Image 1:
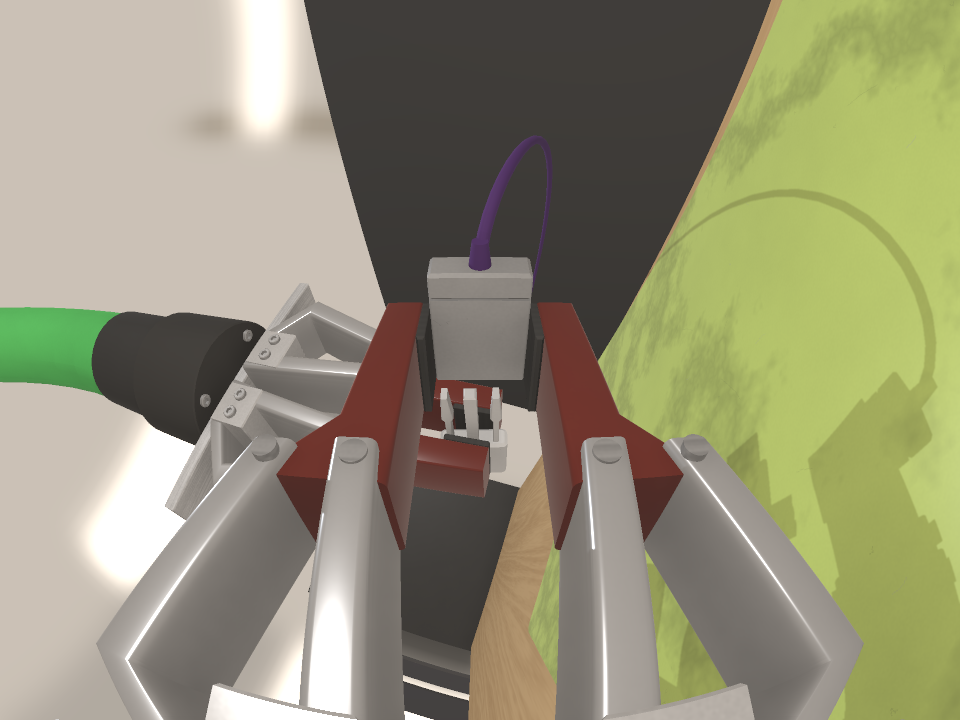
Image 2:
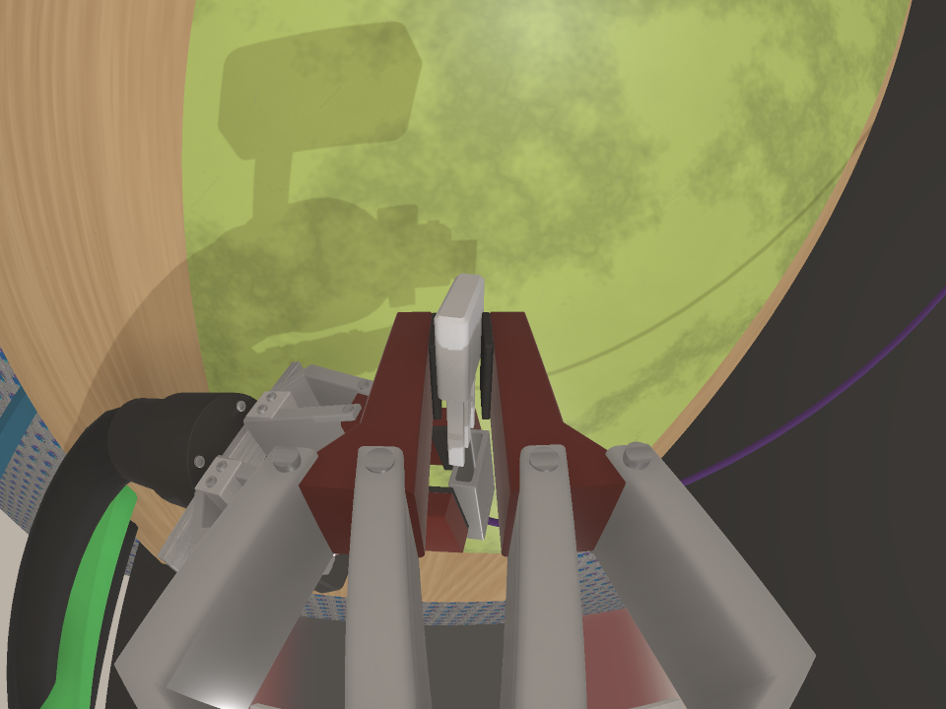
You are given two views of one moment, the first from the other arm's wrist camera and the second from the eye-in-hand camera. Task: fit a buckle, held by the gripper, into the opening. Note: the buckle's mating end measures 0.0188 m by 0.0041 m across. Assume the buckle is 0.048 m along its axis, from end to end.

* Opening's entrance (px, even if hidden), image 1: (480, 369)
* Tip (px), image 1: (469, 393)
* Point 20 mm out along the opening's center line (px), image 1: (480, 414)
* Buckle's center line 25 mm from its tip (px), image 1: (473, 436)
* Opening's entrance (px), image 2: (469, 455)
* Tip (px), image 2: (462, 443)
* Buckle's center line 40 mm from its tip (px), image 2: (461, 323)
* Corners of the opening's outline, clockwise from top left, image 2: (468, 432), (483, 433), (471, 482), (454, 480)
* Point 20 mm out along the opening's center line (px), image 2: (462, 409)
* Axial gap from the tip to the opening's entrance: 9 mm
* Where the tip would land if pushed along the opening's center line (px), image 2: (465, 463)
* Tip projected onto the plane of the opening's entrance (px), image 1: (469, 371)
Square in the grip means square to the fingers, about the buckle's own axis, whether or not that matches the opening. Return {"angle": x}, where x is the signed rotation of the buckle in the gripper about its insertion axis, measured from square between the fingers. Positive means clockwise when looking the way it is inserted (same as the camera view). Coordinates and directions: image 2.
{"angle": 12}
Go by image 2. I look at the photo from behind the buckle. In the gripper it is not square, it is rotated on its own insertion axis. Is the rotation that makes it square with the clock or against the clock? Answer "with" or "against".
against
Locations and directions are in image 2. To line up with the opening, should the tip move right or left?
Right
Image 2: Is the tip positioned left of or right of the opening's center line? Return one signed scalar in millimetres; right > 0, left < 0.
-2
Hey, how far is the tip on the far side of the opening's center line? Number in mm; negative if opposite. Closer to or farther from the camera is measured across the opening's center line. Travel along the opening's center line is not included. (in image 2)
-3
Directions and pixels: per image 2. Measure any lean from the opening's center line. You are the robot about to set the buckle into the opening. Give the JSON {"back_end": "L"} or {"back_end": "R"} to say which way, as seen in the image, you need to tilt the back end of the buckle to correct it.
{"back_end": "L"}
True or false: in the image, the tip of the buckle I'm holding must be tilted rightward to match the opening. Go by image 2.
True
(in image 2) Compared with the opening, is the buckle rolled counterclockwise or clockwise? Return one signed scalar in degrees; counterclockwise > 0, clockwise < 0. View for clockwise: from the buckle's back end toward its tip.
1
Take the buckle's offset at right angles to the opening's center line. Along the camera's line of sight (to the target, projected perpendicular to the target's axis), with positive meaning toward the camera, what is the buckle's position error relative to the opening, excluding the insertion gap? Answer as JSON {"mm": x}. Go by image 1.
{"mm": 1}
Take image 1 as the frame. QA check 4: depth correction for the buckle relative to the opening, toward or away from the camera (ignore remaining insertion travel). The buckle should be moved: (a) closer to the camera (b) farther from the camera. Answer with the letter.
b
